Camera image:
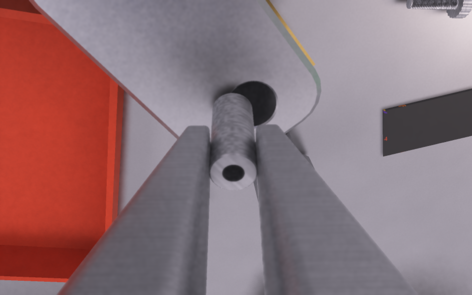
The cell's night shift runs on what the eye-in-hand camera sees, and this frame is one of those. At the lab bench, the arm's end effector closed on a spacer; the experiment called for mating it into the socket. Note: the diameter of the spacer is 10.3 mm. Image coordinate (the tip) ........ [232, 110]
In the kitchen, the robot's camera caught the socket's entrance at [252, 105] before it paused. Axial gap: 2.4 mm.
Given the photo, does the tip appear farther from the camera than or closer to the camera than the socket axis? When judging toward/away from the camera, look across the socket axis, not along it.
Closer
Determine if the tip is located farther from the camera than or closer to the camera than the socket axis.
Closer
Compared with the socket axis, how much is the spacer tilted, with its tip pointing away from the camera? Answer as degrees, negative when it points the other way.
-3
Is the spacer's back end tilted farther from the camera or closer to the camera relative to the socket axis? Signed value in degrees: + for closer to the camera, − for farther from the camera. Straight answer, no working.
-3
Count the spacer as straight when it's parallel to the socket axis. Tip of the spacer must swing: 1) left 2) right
1
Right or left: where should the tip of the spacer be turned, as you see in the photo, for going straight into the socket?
left
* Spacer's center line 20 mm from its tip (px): [233, 159]
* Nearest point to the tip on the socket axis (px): [253, 109]
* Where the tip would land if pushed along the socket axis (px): [231, 106]
